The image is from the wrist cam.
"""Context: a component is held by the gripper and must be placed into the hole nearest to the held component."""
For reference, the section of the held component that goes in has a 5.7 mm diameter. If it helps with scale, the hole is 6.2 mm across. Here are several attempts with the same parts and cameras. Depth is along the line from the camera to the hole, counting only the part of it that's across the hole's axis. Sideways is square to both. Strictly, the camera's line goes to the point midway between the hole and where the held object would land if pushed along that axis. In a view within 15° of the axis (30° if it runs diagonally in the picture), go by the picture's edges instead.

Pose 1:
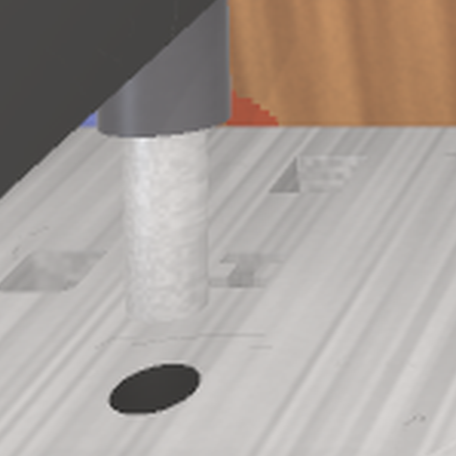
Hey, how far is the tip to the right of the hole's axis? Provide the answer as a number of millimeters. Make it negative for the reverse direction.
1.5
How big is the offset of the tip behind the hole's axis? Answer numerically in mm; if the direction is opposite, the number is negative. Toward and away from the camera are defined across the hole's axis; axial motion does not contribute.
3.2
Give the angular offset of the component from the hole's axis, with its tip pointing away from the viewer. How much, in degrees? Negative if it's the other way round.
-10.9
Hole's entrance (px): (155, 388)

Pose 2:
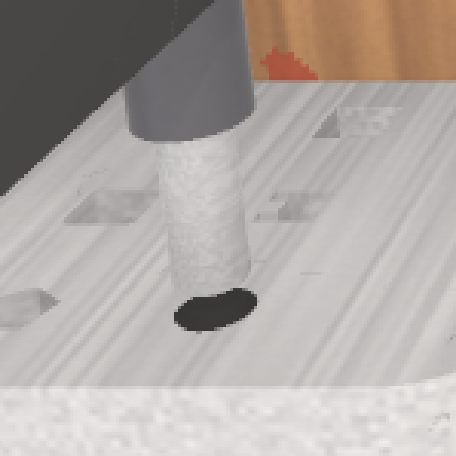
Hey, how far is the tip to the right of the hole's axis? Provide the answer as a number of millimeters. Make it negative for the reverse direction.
0.0
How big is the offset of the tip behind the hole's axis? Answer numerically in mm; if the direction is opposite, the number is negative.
0.0
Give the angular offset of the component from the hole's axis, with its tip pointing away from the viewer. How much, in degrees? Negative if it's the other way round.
0.0
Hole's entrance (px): (216, 308)

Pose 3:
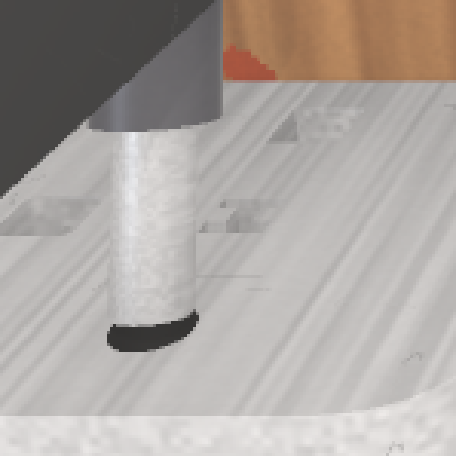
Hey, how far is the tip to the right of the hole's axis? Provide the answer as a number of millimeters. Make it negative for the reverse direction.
0.0
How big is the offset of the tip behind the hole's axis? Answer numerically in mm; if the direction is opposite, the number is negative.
0.0
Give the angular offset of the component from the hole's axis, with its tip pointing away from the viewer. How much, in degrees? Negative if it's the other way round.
-15.5
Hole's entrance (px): (153, 327)

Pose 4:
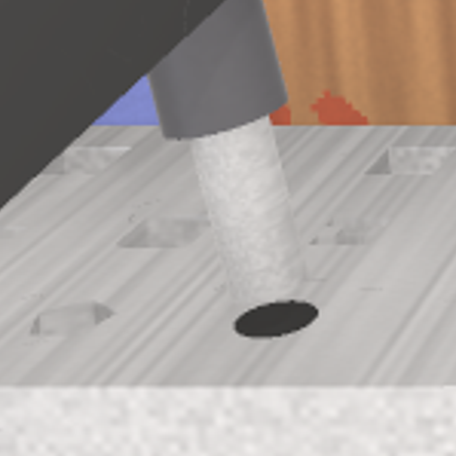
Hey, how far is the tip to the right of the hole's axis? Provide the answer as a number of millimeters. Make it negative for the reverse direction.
-0.3
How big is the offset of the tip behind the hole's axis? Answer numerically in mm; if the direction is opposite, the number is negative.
-1.1
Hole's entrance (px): (276, 319)

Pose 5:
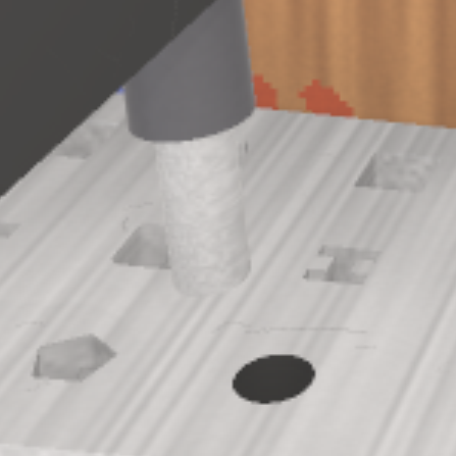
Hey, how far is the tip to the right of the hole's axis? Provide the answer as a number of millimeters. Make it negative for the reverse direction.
-4.7
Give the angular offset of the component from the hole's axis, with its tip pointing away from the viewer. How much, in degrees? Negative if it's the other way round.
-4.4
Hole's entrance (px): (274, 378)
